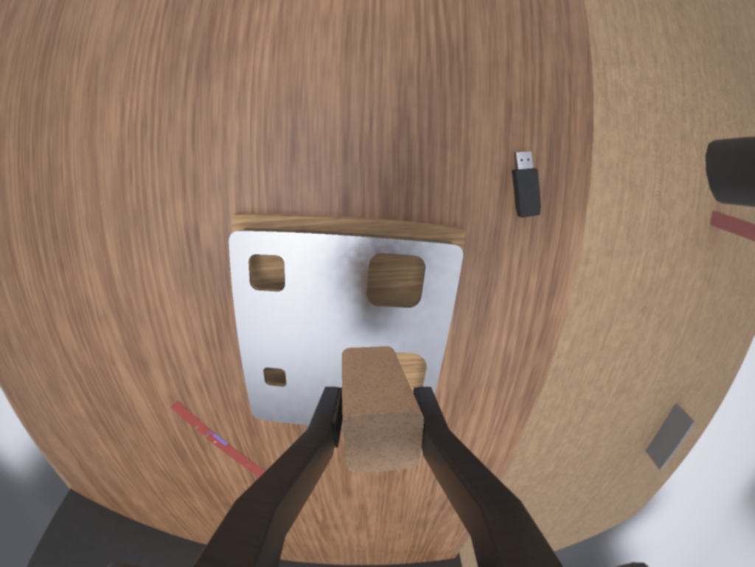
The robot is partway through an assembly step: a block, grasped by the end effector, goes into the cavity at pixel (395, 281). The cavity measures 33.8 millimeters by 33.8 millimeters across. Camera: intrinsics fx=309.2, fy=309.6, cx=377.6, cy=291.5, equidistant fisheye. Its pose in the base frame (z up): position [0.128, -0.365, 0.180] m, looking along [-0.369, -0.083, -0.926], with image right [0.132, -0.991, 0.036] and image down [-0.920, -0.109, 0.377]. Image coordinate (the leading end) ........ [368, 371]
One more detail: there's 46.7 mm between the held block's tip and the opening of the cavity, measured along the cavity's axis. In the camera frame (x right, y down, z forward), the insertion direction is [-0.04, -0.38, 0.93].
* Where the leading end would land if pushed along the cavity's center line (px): [367, 326]
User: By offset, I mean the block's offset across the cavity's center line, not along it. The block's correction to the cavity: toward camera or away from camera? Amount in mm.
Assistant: Toward camera, 28.4 mm.
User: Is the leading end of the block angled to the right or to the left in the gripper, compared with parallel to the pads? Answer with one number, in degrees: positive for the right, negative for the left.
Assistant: -7
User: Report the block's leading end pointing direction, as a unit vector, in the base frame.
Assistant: [-0.19, 0.05, -0.98]
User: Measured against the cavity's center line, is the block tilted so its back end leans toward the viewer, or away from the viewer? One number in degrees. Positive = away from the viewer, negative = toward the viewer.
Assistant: -10
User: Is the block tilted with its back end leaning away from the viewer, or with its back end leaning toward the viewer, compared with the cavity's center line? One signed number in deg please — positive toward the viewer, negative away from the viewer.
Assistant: 10
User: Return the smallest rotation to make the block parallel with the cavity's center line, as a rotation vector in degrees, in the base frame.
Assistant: [-3, -11, 0]
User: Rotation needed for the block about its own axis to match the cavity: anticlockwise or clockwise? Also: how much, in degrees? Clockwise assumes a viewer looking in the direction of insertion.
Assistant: Clockwise, 4 degrees
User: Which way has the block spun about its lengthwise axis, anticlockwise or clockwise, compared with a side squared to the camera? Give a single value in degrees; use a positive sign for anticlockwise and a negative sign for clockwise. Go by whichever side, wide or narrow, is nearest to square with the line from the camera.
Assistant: -9
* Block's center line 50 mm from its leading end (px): [380, 430]
